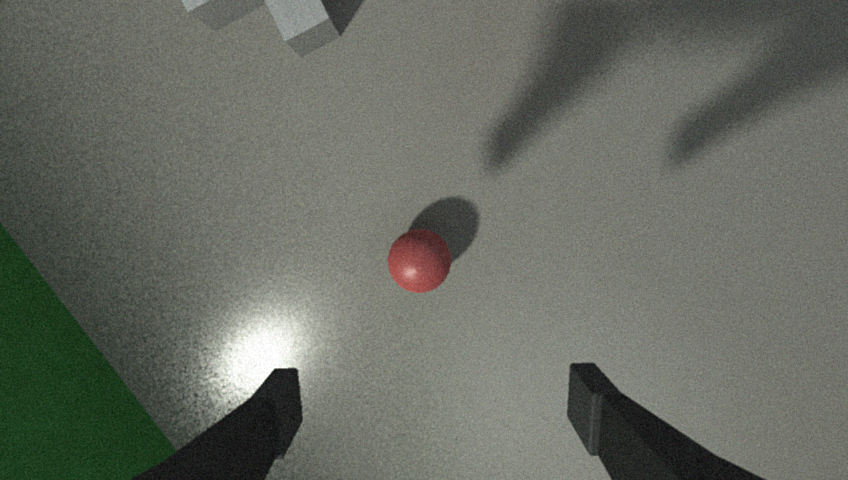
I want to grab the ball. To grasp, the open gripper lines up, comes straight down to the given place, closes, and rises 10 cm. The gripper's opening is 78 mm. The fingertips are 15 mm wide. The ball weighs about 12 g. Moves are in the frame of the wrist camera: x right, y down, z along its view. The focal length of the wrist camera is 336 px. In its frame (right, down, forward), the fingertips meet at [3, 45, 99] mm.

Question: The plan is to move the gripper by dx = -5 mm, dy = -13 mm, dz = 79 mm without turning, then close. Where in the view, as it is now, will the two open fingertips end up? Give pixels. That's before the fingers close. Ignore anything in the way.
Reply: [346, 302] and [494, 299]

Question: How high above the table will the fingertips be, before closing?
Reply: 21 mm

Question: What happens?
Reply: It slips out as the fingers close.
